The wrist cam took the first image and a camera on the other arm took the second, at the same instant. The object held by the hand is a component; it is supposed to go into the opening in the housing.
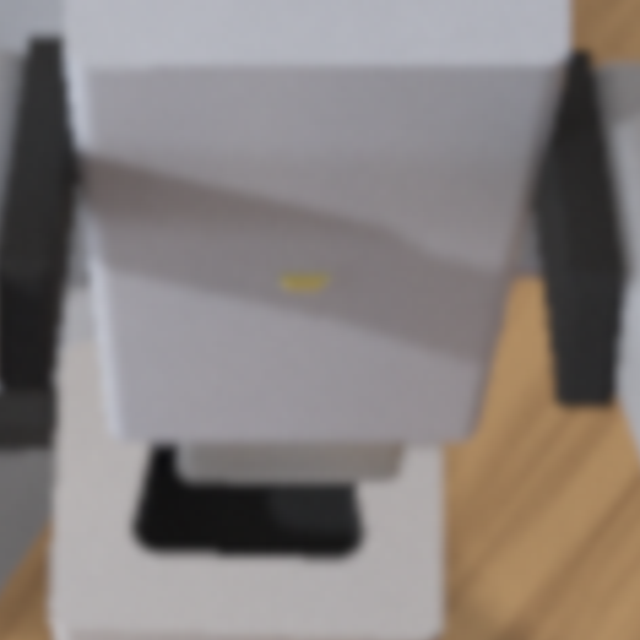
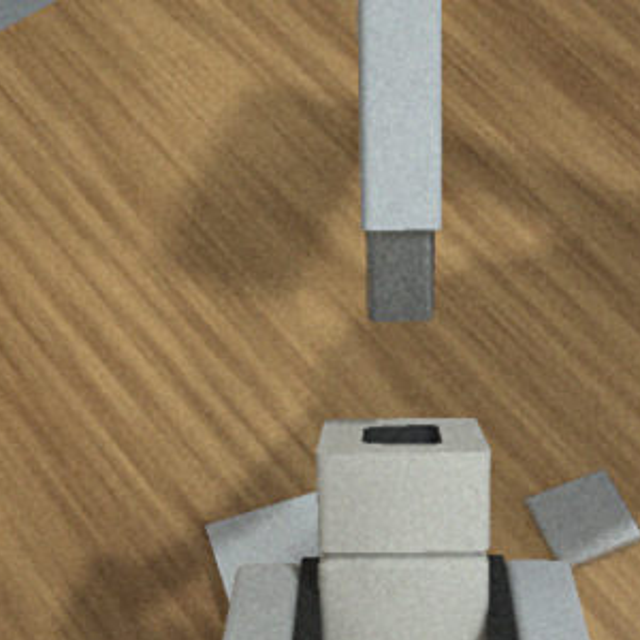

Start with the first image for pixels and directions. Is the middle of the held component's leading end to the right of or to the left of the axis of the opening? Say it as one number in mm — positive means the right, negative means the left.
2.1
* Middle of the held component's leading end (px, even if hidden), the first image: (289, 424)
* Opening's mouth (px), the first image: (248, 488)
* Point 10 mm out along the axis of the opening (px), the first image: (250, 436)
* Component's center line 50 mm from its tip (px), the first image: (311, 44)
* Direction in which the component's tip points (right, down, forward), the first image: [0.04, 0.39, 0.92]
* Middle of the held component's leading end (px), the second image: (399, 317)
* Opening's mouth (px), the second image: (401, 434)
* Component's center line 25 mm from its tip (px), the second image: (397, 61)
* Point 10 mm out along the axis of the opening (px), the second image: (400, 338)
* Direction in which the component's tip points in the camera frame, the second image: [0.02, 0.96, 0.27]
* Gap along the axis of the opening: 12.0 mm
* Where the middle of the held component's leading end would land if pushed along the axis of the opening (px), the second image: (399, 431)
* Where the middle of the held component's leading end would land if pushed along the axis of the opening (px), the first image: (286, 487)
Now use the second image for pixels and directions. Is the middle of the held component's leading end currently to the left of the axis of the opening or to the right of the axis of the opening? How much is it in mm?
Left, 0.2 mm
